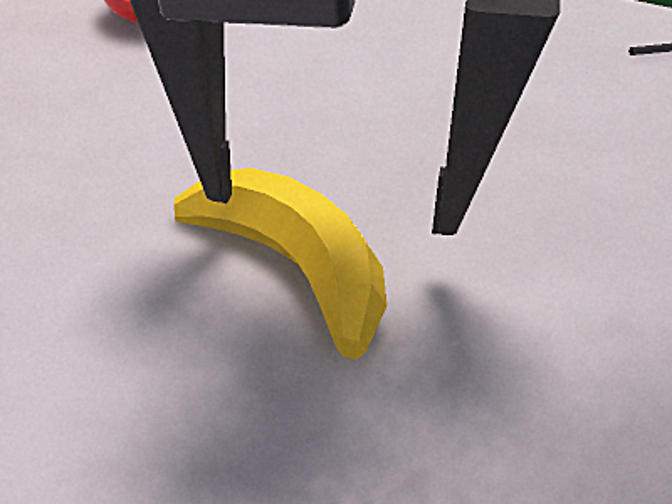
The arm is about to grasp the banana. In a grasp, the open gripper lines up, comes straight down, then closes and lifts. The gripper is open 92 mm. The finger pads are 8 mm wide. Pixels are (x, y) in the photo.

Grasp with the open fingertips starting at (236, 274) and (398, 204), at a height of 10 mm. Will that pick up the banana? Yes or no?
Yes
